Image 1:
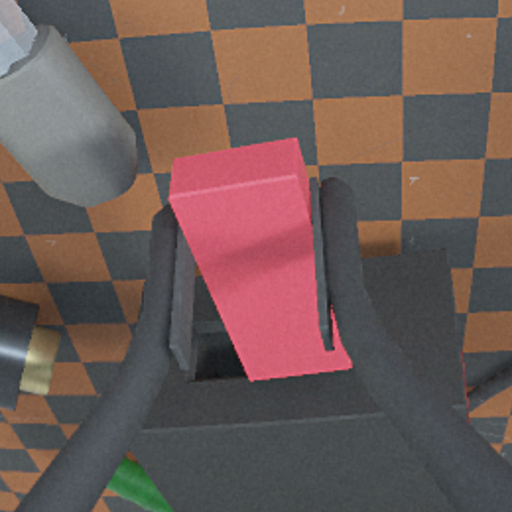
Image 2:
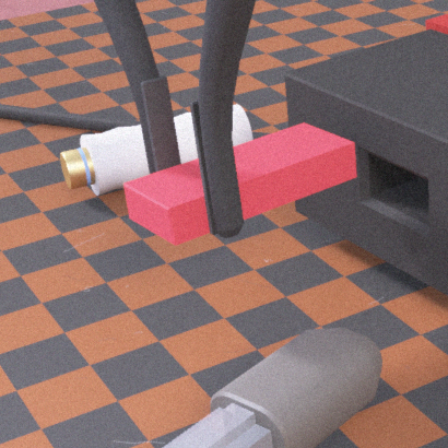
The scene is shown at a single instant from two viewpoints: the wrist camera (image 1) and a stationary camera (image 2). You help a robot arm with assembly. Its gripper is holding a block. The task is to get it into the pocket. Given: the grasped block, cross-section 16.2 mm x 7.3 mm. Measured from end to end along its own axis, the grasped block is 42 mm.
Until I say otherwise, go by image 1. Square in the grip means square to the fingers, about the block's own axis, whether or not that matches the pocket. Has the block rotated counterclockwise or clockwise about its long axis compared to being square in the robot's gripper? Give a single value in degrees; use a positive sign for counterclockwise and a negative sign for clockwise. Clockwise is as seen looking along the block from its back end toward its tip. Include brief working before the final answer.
Across its tip, its midline runs from (251,363) to (350,350)
Square in the fingers, that would run from (251,364) to (350,349)
So it's rolled about 1° clockwise
=> -1
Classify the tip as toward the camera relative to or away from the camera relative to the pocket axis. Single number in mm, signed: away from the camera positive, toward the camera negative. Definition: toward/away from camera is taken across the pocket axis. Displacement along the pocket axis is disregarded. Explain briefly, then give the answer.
Image 1: tip at (300,356), pocket at (247,347)
Image 2: tip at (331,149), pocket at (392,191)
Let g be the gap along the axis, d the offset away from image 1's camera, and s the offset to the right in image 1
s ≈ 7.8 mm
In image 1 it looks -4.6 mm out along the axis: 0.61 g + 0.79 d - 0.03 s = -4.6
In image 2 it looks -12.4 mm across the axis (down is positive): 0.97 d - 0.23 s = -12.4
Solving: g = 7.0 mm, d = -10.9 mm
=> -10.9
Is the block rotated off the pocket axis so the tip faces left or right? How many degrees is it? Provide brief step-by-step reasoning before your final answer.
Tip at (300,356)
30 mm back along its center line: (256,232)
If it were straight, that would be at (260,230)
The difference has a component of 4.7 px left
At about 7.48 px/mm, that's 4.7 / 7.48 = 0.6 mm
Its back end leans asin(0.6 / 30) = 1° that way, so its tip points right
=> right, 1°
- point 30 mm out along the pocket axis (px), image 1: (201,230)
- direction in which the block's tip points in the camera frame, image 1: [0.24, 0.66, 0.71]
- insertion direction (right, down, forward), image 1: [0.22, 0.66, 0.72]
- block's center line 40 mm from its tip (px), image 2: (158,210)
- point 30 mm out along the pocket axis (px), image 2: (270,238)
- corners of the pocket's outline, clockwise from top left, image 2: (362,154), (423,183), (424,228), (364,198)
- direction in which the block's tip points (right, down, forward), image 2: [0.76, -0.35, 0.54]
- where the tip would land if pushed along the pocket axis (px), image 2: (357,139)
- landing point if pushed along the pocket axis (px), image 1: (307,380)
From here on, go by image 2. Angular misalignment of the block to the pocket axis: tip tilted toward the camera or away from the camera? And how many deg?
away, 1°
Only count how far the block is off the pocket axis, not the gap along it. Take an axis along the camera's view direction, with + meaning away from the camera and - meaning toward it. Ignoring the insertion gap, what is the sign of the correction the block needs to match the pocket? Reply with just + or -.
-
